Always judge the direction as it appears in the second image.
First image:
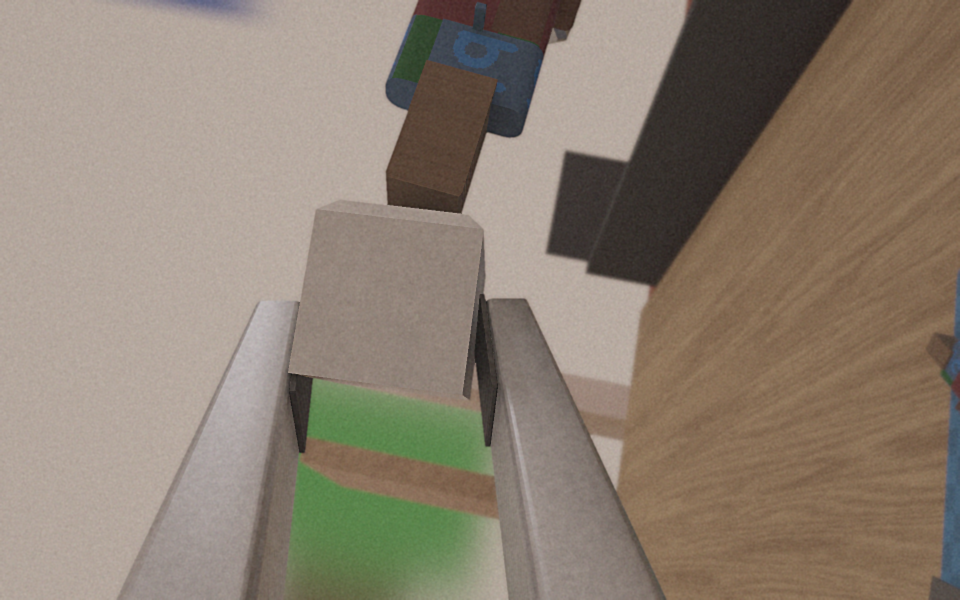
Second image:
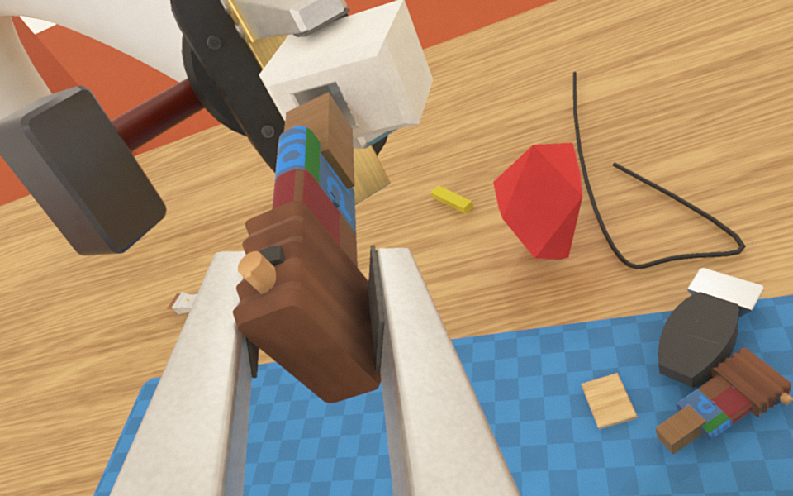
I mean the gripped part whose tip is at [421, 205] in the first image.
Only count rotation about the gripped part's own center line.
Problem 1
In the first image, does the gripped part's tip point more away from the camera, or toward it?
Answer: toward

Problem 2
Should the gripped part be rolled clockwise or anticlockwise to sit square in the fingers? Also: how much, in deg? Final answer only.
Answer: 29.9° clockwise
